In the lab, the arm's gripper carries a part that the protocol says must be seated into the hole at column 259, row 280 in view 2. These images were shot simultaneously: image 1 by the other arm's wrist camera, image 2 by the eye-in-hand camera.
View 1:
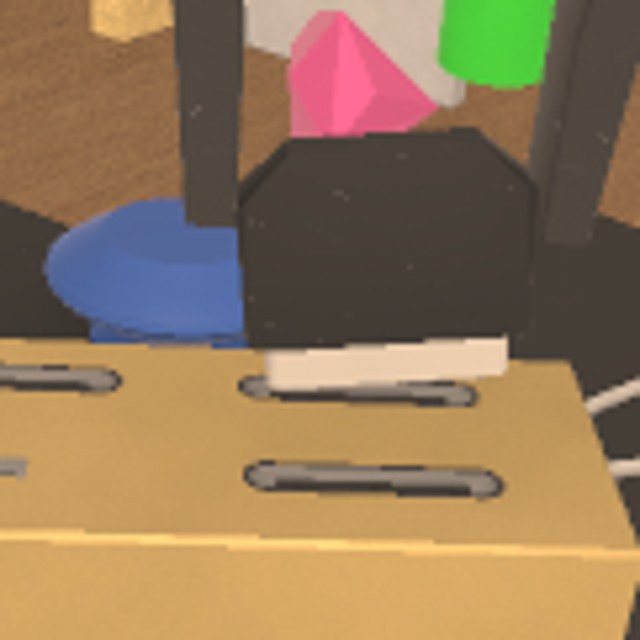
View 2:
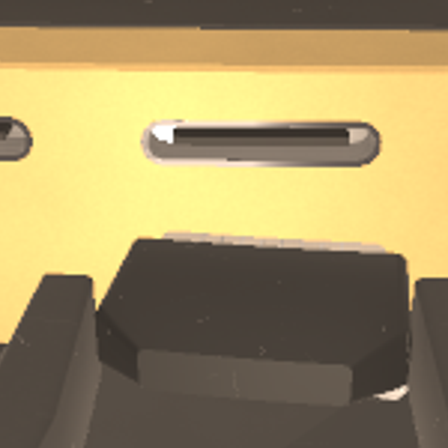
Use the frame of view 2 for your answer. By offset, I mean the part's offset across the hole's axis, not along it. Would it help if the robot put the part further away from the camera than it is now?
Yes

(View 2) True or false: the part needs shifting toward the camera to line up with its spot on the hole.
False

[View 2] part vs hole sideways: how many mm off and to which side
2.1 mm, right

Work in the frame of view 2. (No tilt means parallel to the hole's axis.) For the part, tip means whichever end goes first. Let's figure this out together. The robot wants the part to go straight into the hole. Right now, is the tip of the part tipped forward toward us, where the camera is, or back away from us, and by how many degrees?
Back away from us, 4 degrees.

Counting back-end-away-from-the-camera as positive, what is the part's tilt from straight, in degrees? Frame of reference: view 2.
-4 degrees

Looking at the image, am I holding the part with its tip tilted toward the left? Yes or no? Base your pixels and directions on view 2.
No

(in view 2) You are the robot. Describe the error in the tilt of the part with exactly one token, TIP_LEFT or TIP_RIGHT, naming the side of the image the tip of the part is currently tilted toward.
TIP_RIGHT
